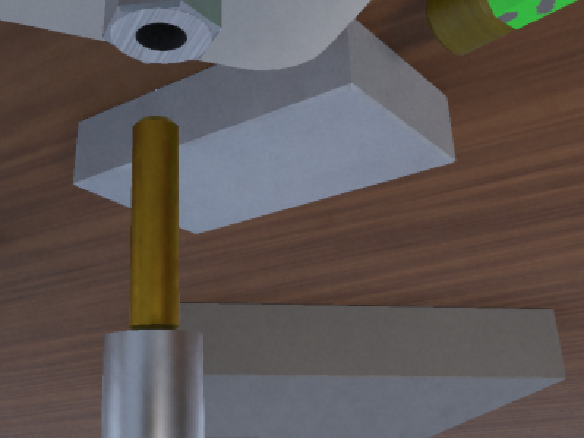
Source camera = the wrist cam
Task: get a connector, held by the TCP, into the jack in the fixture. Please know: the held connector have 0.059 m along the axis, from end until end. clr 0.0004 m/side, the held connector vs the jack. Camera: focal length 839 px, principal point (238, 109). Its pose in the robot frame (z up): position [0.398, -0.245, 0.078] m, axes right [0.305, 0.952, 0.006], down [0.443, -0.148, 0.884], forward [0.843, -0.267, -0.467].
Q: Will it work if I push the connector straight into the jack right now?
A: No. Swing the connector's rear end 8° toward the camera, pivoting on its tip. Then slide it straight in.

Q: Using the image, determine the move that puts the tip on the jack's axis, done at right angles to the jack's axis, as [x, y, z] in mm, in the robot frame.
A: [-0.1, 0.2, 0.0]

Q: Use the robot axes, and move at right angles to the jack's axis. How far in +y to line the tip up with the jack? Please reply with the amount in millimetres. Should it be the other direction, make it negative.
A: 0.2

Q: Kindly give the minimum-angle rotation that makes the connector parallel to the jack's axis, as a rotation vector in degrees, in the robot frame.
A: [-1, -8, 0]

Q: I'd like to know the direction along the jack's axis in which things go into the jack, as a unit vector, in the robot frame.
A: [0.00, 0.00, -1.00]
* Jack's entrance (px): (161, 36)
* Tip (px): (155, 121)
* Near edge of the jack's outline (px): (161, 22)
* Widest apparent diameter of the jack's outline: 52 px
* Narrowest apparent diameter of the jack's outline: 28 px
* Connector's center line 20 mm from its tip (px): (153, 360)
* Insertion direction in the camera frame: [-0.01, -0.88, 0.47]
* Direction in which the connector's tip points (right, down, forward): [-0.03, -0.94, 0.34]
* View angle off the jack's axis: 57°
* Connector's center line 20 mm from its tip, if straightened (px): (145, 355)
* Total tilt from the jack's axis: 8°
